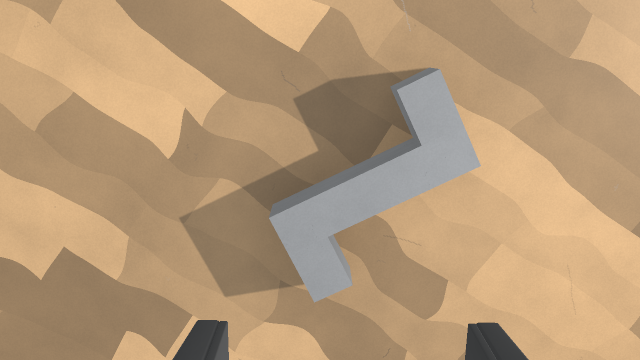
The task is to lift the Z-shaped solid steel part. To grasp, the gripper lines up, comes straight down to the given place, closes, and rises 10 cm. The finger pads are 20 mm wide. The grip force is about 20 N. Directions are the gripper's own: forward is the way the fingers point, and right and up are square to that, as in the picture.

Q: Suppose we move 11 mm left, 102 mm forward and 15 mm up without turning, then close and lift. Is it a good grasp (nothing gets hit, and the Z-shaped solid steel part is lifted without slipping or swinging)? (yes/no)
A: no

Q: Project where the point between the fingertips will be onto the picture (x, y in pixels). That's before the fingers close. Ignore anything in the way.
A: [311, 201]

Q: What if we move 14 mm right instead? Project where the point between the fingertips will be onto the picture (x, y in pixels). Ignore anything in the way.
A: [398, 354]
